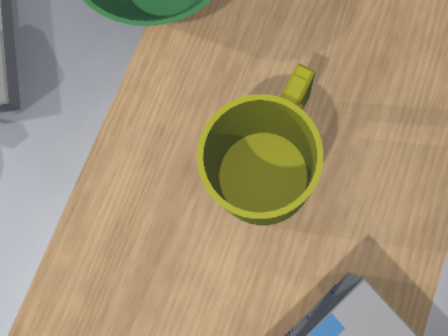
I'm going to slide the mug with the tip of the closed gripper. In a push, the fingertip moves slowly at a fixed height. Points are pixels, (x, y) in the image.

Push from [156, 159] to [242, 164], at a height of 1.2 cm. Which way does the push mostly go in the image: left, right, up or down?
right

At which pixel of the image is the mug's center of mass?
[266, 159]

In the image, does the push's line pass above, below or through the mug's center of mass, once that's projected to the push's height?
Through it

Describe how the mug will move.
It slides along with almost no turn.
